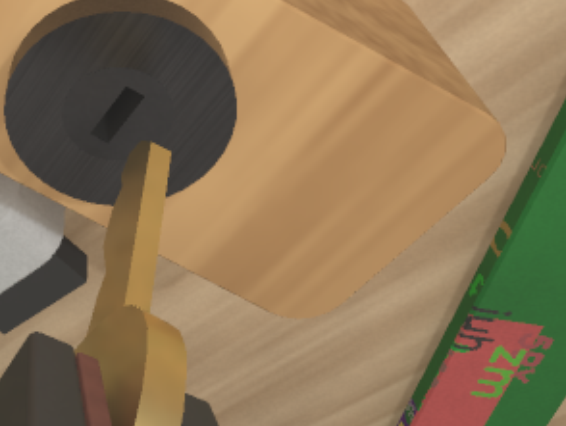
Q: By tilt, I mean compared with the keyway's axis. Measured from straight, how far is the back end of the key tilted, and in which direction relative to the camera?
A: 7°, away from the camera
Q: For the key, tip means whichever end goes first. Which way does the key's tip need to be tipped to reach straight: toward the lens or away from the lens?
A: Away from the lens, by 7°.
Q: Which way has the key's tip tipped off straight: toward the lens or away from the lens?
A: Toward the lens, by 7°.
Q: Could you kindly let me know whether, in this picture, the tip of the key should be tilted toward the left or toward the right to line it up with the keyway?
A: The tip should be tilted toward the left.
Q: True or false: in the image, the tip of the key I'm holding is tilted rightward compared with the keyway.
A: True
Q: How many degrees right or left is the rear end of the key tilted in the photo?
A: 9° left.
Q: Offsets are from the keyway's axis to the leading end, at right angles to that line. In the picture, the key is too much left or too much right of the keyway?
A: Too much right
